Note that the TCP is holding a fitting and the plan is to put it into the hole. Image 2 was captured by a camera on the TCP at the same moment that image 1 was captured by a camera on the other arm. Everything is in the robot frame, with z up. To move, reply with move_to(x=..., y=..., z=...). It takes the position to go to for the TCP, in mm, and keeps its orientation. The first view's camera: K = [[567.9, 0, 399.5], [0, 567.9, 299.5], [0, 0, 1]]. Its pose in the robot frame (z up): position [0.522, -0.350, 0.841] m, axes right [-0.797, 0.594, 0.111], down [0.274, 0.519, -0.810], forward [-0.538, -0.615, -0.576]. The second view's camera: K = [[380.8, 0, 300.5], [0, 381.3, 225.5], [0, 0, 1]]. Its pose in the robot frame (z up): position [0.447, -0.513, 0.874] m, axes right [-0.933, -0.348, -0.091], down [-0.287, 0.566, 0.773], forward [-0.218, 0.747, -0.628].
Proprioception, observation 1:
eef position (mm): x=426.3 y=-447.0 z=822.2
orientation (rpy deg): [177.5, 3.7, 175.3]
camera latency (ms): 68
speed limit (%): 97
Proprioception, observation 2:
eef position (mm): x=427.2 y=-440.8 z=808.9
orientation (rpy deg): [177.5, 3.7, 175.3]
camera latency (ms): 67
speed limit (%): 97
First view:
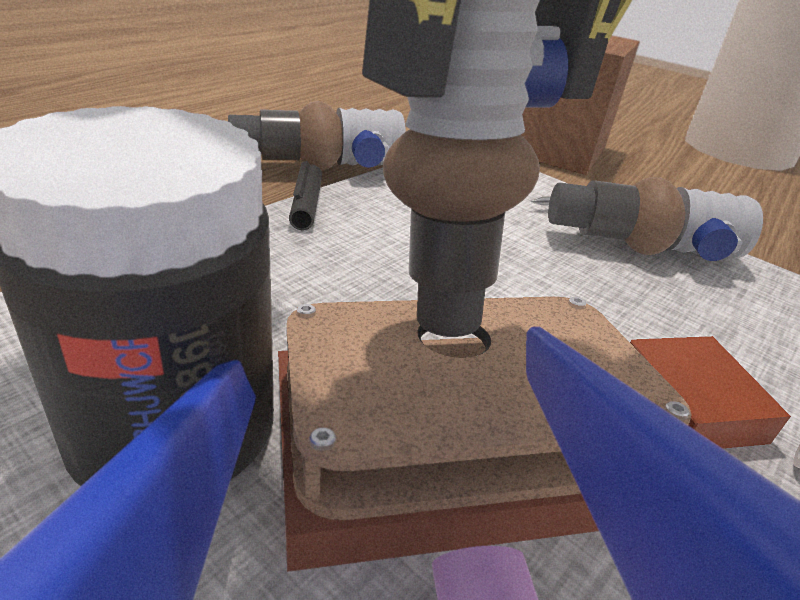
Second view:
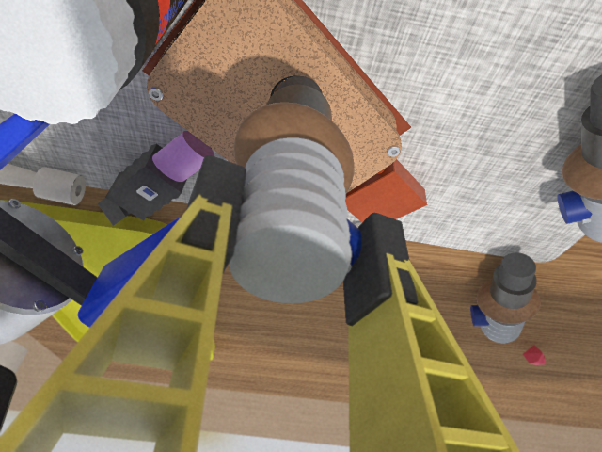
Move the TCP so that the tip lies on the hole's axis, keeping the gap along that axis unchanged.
move_to(x=427.3, y=-437.8, z=809.2)

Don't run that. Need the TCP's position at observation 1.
x=426.3 y=-447.0 z=822.2

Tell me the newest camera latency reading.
67 ms

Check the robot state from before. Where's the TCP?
x=427.2 y=-440.8 z=808.9

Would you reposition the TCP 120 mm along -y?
move_to(x=427.2, y=-560.8, z=808.9)
